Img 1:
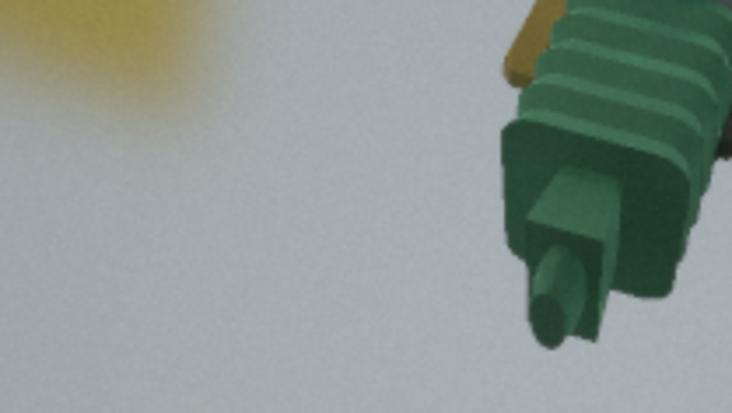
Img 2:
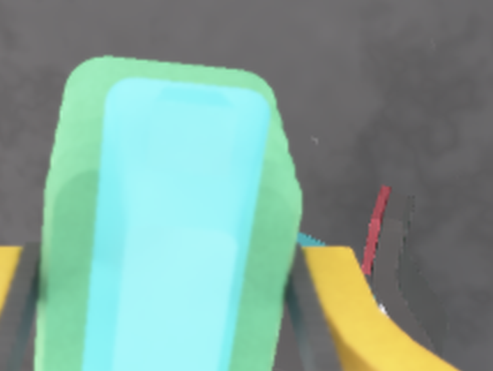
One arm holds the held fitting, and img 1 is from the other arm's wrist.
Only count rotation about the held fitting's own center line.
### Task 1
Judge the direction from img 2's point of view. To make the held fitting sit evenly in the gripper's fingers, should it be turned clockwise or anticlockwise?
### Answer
anticlockwise
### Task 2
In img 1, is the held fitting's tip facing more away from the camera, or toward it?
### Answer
toward
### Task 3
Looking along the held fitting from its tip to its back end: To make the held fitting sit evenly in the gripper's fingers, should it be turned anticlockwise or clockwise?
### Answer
clockwise
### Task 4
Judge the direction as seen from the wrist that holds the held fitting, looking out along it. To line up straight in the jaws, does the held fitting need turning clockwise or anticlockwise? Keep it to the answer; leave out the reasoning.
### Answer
anticlockwise
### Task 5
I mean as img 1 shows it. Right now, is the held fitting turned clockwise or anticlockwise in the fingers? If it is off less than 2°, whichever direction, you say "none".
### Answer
anticlockwise
